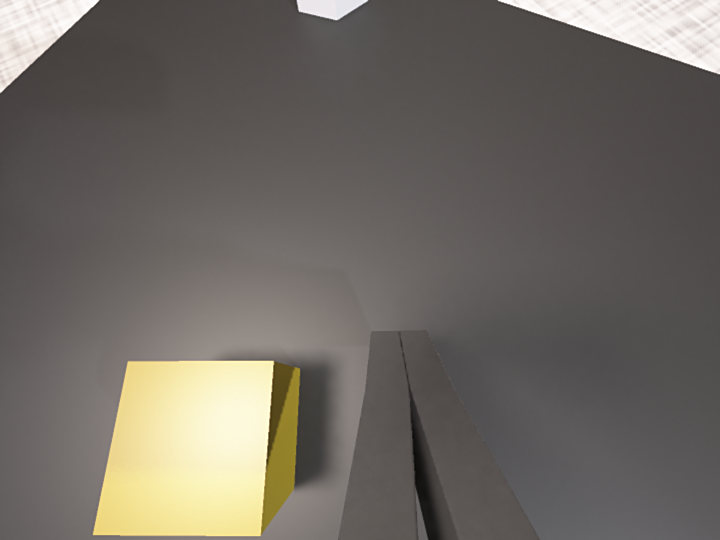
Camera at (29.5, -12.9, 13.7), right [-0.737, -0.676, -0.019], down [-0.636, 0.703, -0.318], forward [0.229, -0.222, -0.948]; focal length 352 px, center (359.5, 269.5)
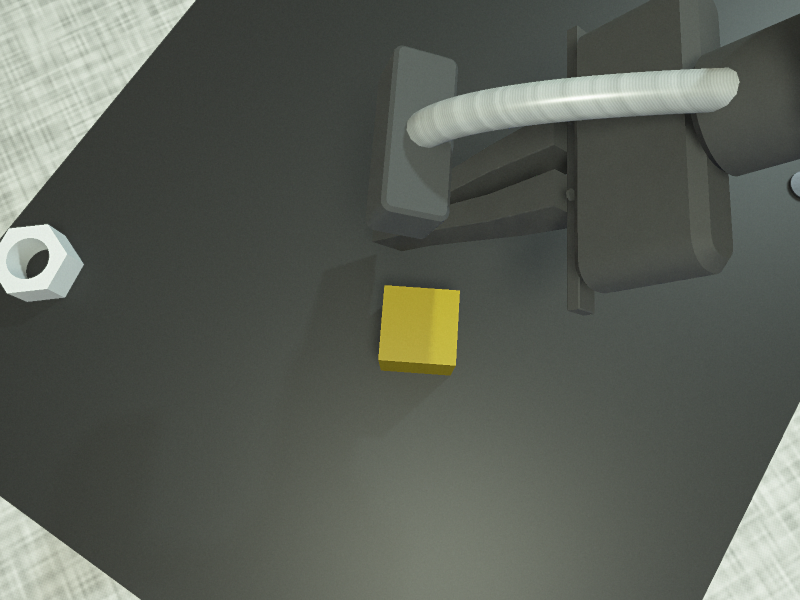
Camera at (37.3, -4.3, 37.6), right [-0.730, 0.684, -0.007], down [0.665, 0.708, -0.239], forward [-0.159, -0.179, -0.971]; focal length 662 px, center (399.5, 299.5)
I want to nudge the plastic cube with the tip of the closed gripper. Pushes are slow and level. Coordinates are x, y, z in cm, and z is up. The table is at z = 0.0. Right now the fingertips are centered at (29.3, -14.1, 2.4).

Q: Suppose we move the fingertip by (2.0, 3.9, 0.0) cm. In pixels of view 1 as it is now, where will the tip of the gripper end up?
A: (264, 414)

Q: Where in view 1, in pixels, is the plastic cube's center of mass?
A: (220, 432)

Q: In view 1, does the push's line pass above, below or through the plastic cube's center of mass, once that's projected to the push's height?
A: Through it

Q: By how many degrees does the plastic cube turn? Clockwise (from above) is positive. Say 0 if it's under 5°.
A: 0

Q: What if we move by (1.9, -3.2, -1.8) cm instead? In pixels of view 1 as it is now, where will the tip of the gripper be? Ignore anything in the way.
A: (412, 269)

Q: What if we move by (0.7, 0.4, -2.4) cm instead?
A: (371, 360)

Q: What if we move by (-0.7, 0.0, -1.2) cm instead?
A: (412, 378)

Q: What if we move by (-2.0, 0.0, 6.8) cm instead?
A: (581, 437)
